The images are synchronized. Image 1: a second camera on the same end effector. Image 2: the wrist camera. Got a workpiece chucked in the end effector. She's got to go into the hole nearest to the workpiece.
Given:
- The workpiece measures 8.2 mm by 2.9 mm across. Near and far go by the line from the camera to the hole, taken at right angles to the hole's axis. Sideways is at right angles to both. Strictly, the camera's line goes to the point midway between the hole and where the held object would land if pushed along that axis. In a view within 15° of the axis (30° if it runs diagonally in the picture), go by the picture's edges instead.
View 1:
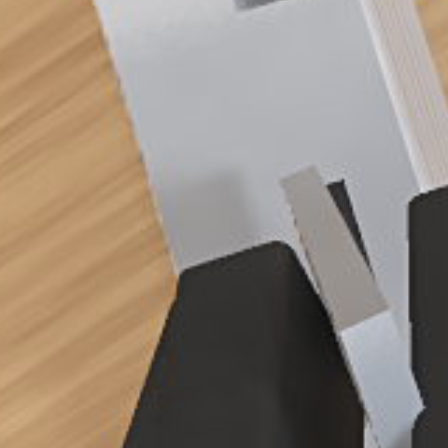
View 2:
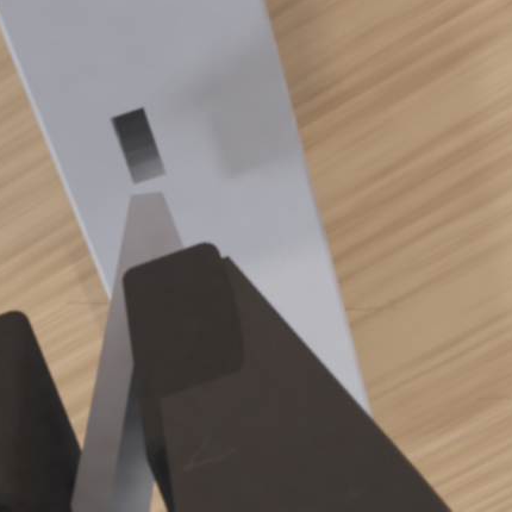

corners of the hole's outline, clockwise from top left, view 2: (109, 118), (143, 106), (166, 173), (133, 184)
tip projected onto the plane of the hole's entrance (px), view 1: (332, 191)
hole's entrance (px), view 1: (341, 236)
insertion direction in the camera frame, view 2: [-0.15, -0.56, 0.82]
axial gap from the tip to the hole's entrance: 0.0070 m
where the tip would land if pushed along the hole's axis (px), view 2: (143, 175)

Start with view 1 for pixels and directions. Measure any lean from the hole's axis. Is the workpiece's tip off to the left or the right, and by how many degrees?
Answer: The left, 13°

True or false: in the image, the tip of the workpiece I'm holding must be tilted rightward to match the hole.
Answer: True

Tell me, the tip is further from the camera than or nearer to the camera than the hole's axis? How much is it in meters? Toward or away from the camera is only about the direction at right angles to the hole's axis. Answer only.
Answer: nearer, 0.0029 m

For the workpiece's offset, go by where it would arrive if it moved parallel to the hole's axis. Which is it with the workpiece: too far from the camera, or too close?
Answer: Too close to the camera, 2.9 mm.

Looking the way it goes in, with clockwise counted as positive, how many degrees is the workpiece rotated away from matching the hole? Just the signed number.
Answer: -2

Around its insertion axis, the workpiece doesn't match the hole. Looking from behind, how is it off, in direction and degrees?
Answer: Counter-clockwise by 2°

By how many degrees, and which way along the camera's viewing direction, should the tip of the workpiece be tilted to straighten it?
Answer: 15° toward the camera

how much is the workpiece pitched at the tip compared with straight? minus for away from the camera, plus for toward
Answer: -15°
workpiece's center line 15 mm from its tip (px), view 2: (137, 358)
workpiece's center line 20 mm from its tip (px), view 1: (352, 307)
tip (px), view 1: (315, 224)
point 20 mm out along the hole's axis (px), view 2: (186, 297)
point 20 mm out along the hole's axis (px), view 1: (286, 351)
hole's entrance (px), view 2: (138, 146)
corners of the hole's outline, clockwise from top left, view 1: (306, 189), (343, 179), (376, 283), (339, 293)
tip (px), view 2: (159, 225)

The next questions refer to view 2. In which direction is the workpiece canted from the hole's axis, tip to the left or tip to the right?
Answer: right

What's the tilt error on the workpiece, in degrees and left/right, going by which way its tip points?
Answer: 20° right

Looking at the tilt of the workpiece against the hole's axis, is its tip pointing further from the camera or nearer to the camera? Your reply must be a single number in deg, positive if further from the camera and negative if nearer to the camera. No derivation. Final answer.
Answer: -1
